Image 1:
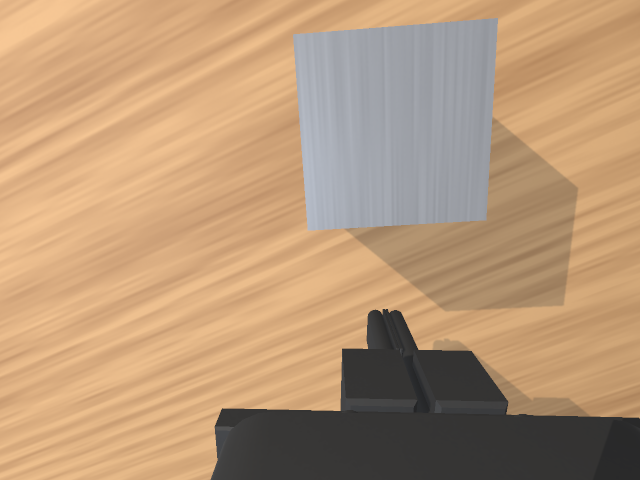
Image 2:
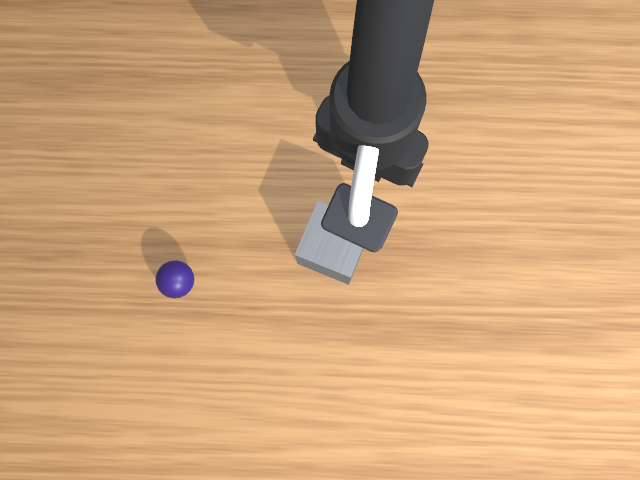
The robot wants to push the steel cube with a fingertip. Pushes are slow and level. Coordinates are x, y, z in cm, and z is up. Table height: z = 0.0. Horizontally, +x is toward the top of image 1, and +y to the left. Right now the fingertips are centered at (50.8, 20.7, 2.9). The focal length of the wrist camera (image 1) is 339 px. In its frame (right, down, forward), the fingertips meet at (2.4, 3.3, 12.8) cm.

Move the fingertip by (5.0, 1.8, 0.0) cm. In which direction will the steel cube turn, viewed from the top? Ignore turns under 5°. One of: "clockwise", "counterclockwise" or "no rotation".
clockwise

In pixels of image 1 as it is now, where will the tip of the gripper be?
(337, 195)

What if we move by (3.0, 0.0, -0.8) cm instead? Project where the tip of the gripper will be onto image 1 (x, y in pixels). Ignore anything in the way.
(384, 245)

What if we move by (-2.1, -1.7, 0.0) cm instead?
(424, 375)

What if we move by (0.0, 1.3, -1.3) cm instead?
(346, 310)

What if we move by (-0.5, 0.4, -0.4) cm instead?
(372, 333)

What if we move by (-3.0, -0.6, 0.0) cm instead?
(394, 396)

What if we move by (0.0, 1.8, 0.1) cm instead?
(337, 327)
